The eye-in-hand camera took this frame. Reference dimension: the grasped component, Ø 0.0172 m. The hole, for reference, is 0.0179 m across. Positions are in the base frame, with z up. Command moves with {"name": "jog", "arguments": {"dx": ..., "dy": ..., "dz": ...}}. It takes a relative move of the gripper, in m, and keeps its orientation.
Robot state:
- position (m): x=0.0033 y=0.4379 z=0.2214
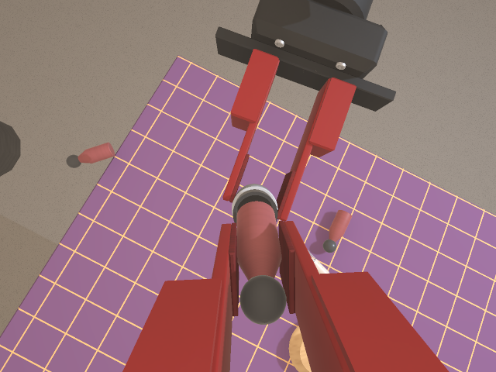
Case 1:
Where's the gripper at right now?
x=0.0033 y=0.4379 z=0.2214
